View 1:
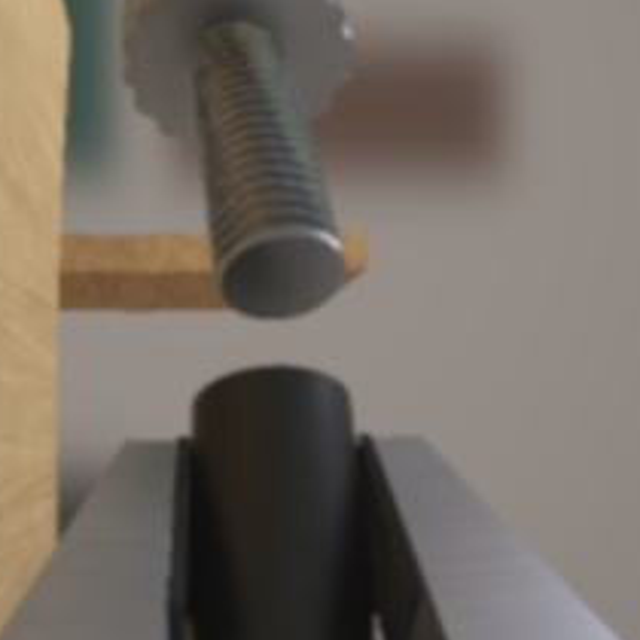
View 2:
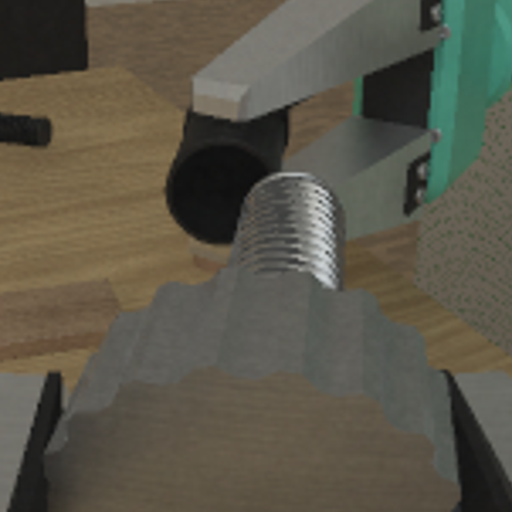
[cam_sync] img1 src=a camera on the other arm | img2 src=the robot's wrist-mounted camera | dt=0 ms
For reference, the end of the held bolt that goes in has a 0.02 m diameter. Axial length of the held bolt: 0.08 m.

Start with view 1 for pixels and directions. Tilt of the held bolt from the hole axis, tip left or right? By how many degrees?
Right, 5°

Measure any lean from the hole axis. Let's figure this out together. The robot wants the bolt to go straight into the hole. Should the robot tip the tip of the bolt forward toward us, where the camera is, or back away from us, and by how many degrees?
Back away from us, 2 degrees.

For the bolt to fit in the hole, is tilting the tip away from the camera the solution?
Yes

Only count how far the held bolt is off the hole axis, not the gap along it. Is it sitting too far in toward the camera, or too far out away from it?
Too far in toward the camera

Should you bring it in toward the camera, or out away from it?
Out away from it

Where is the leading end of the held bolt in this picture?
[282, 280]

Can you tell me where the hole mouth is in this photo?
[271, 406]

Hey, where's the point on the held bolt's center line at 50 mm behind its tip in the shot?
[244, 88]

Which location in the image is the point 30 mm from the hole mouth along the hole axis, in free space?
[262, 256]

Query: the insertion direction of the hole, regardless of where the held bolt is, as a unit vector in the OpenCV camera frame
[-0.01, 0.66, -0.75]

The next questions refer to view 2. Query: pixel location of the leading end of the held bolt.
[293, 215]

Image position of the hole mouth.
[222, 194]

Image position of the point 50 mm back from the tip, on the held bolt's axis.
[270, 377]

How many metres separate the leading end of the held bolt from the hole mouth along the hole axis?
0.013 m

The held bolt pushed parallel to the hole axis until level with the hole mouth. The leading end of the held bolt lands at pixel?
[293, 192]

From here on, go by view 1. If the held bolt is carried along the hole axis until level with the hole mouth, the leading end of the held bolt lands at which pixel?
[288, 352]
